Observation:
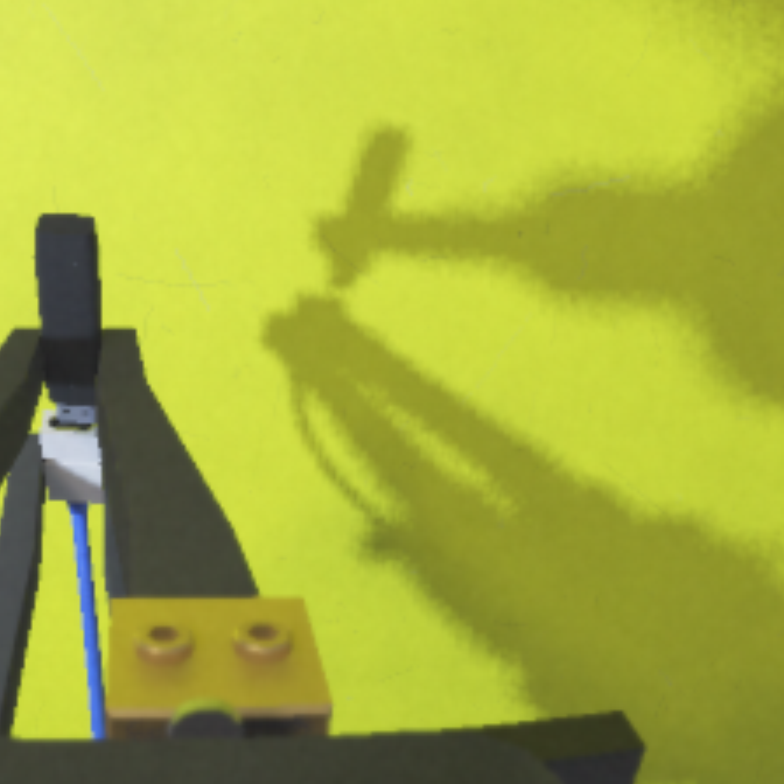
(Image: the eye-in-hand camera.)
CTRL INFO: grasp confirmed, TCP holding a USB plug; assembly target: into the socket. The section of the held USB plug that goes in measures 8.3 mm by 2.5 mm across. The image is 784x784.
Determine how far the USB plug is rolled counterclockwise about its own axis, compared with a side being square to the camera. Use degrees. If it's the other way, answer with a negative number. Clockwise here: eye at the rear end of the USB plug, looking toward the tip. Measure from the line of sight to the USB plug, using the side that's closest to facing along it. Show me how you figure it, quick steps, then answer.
Across its tip, its midline runs from [57, 417] to [98, 420]
Square to the camera, that would run from [57, 420] to [98, 417]
So it's rolled about 11° clockwise
Answer: -11

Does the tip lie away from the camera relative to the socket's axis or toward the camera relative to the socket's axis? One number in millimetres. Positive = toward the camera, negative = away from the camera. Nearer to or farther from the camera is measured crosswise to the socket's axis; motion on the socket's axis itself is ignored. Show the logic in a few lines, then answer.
Tip at [77, 418], socket at [71, 423]
Gap along the axis ≈ 5.3 mm
Pushed straight in, it lands at [79, 436]
Its miss has a component of 13.4 px toward the camera
Scale that way ≈ 3.7 px/mm
Offset = 13.4 / 3.7 = 3.6 mm
Answer: +3.6
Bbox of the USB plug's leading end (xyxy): [57, 413, 98, 424]
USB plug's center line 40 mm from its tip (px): [67, 260]
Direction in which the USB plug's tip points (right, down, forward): [-0.02, 0.72, 0.69]
